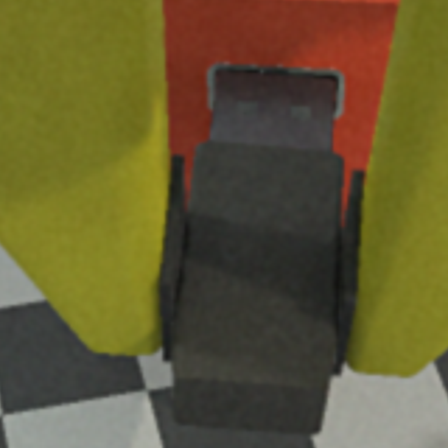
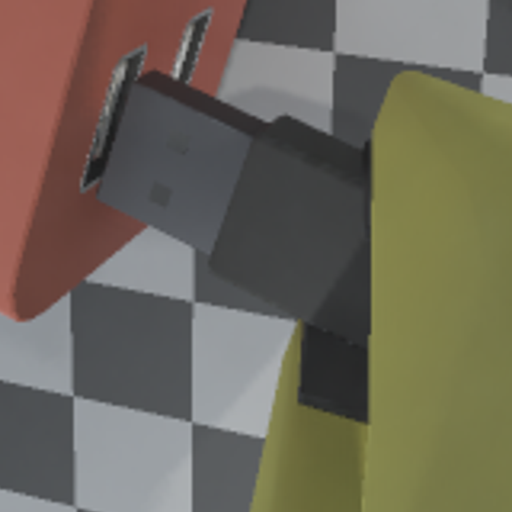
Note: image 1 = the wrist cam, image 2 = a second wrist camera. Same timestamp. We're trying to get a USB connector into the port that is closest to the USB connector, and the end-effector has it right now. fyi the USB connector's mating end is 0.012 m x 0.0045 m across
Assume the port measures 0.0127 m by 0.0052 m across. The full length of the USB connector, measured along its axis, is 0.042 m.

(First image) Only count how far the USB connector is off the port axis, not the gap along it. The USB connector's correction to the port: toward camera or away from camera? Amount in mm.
Away from camera, 1.7 mm.
